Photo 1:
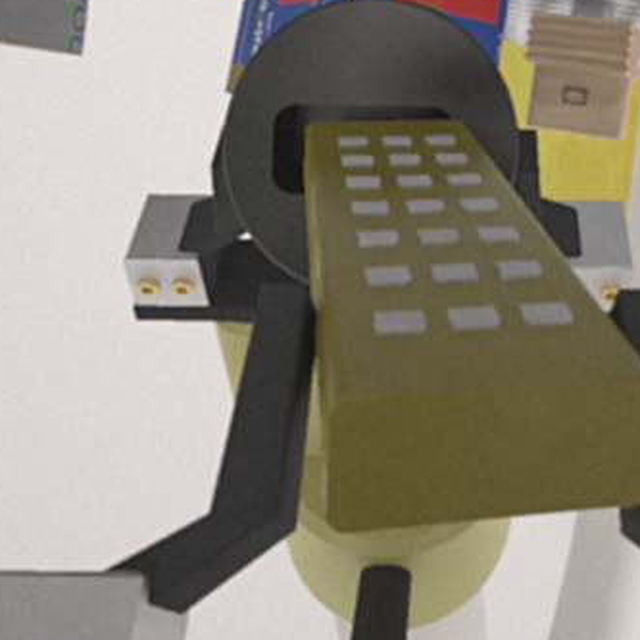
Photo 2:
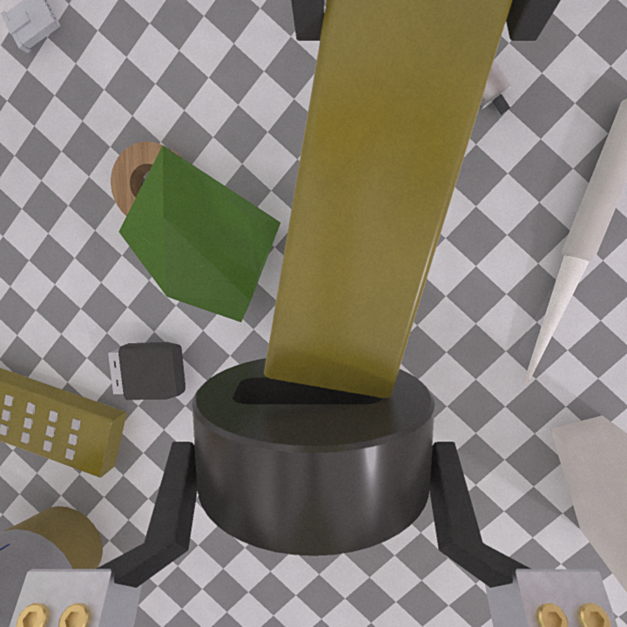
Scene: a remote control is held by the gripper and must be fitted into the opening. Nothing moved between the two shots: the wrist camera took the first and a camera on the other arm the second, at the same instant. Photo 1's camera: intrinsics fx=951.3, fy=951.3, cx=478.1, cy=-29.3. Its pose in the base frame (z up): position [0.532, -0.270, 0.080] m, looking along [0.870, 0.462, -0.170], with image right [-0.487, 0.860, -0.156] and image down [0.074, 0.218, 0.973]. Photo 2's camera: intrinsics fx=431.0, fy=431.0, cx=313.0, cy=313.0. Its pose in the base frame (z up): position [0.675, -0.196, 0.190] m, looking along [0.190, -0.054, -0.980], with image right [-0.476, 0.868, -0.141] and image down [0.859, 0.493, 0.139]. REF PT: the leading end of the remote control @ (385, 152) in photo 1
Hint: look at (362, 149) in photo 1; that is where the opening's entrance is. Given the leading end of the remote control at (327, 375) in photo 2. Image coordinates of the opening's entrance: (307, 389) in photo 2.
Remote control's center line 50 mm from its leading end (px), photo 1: (420, 245)
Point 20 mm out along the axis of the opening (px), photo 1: (350, 159)
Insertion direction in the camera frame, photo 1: [-0.01, 0.10, 0.99]
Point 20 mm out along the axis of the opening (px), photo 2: (307, 312)
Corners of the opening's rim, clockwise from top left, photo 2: (241, 377), (374, 377), (384, 404), (229, 404)
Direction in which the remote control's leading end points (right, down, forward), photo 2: [-0.19, 0.91, 0.38]
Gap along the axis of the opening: 4.0 mm
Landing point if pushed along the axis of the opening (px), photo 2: (327, 389)
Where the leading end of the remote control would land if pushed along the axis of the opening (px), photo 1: (387, 150)

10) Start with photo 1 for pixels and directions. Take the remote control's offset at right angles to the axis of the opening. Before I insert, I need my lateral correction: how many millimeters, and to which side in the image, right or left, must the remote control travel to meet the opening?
5.0 mm, left

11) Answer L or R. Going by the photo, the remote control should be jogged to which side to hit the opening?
L

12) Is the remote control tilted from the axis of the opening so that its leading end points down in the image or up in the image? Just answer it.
Up

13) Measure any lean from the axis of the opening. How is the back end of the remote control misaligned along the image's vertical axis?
Tilted down

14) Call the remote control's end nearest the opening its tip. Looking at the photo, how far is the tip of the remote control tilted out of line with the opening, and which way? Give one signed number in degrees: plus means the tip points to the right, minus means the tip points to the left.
-11°

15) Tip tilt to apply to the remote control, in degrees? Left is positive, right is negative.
-11°

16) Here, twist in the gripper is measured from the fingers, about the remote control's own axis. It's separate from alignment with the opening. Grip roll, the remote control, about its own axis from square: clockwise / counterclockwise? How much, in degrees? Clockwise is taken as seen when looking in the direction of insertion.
Clockwise, 1°

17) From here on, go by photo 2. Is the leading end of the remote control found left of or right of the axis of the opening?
Right

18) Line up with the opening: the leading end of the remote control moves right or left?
Left
